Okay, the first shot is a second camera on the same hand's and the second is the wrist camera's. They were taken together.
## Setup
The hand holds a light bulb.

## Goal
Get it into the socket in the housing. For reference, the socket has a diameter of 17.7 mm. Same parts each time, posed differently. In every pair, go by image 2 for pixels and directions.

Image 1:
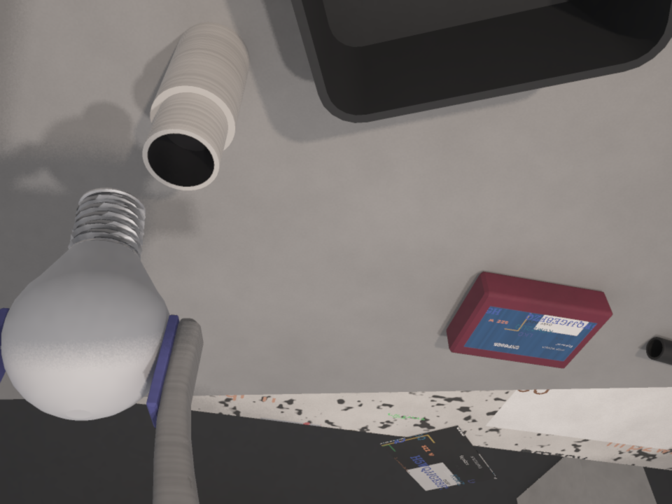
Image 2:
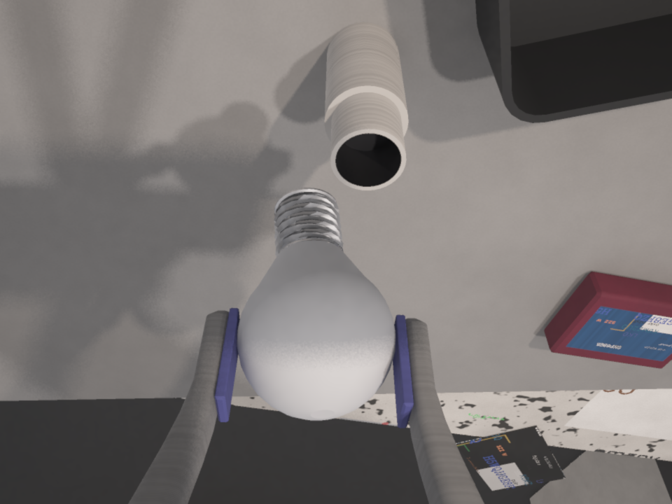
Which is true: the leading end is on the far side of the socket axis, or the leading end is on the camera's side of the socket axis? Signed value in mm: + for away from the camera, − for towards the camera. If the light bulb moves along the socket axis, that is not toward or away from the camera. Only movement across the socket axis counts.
6

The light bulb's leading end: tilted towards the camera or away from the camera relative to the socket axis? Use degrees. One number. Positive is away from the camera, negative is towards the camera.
-9

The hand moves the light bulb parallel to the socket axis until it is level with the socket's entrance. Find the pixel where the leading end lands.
(308, 177)

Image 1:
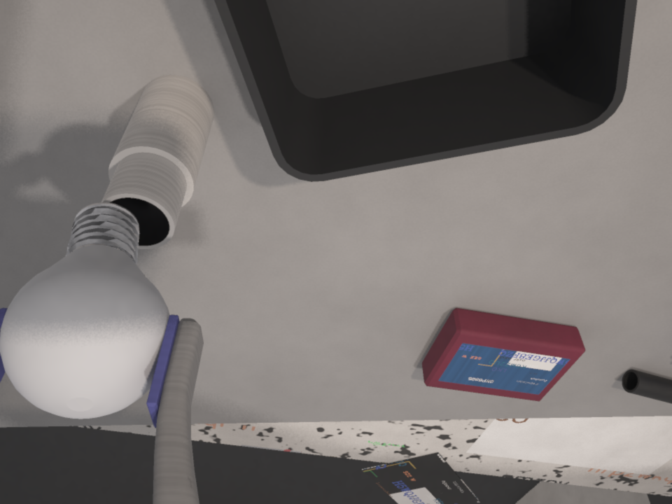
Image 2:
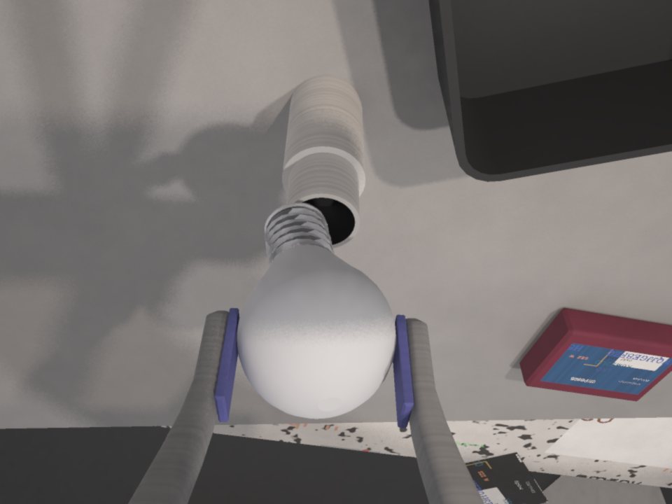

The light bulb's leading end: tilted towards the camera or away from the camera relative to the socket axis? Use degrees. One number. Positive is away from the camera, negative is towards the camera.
2

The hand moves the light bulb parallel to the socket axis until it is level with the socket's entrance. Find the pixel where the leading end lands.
(295, 221)

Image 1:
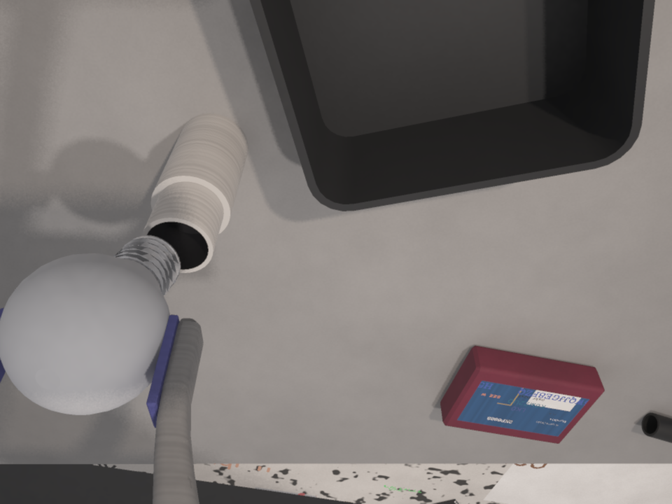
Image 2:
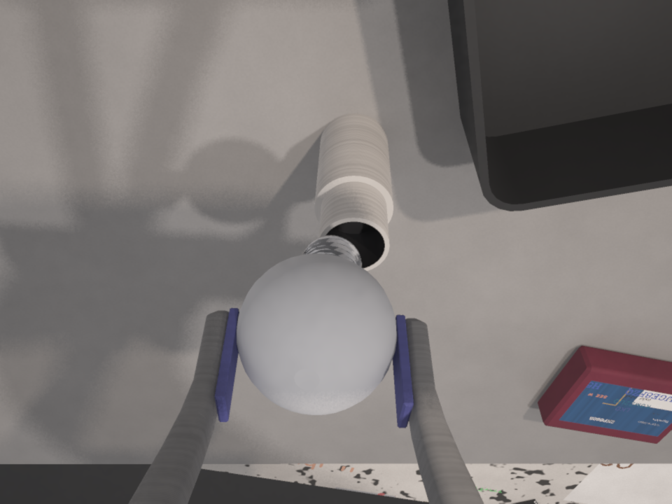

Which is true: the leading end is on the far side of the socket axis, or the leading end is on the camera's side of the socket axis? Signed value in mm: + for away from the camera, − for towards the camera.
2

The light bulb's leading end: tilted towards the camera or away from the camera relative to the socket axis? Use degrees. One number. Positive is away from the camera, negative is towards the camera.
16

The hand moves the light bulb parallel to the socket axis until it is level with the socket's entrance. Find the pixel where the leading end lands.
(332, 250)

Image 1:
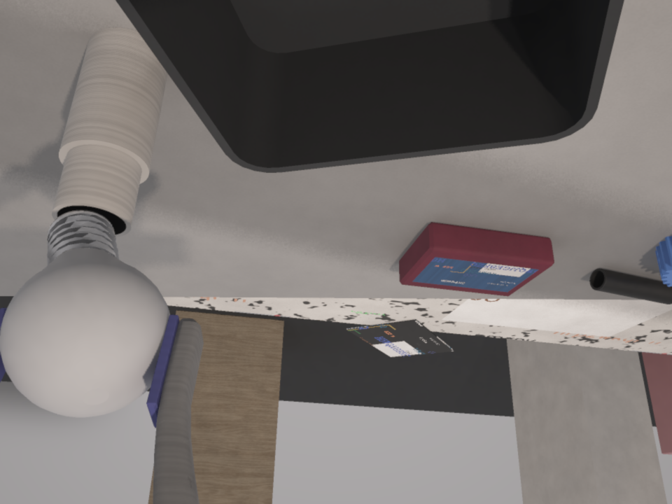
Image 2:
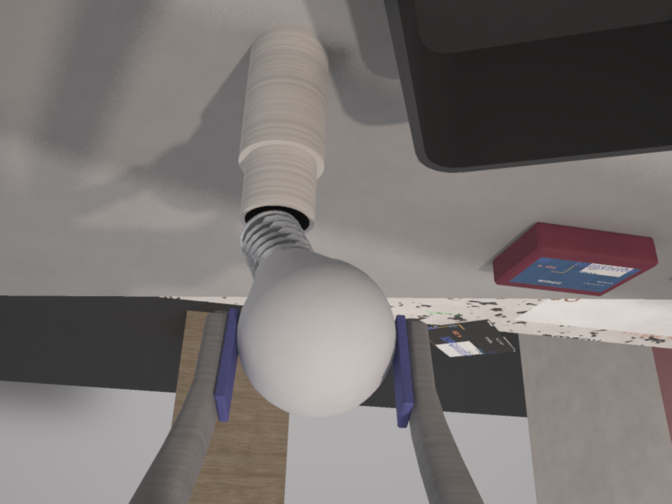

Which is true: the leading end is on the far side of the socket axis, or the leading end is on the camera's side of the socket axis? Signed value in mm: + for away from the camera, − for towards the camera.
0

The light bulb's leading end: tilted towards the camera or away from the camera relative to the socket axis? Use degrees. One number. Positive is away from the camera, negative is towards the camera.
27

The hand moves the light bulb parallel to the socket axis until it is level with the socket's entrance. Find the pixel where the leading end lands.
(270, 220)

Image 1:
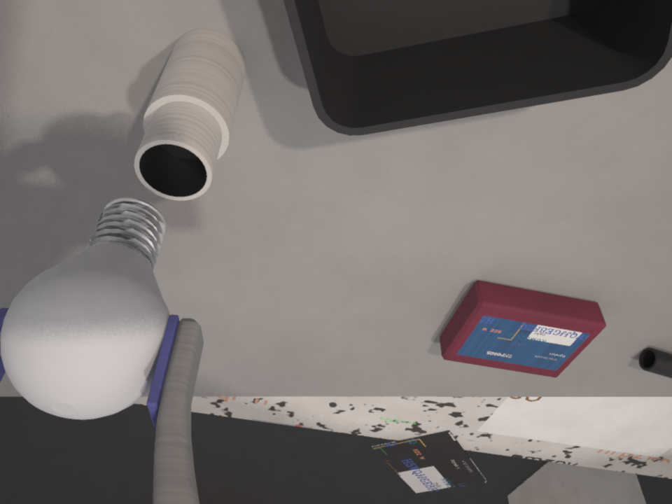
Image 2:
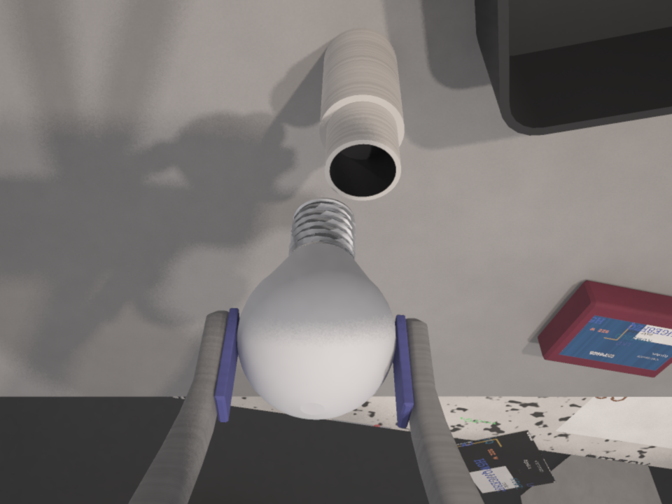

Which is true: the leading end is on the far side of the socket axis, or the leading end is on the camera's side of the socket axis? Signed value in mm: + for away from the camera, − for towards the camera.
9

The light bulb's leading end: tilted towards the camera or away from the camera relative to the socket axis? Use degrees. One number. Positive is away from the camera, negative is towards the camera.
-1

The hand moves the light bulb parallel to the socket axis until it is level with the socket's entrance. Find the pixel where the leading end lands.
(325, 197)
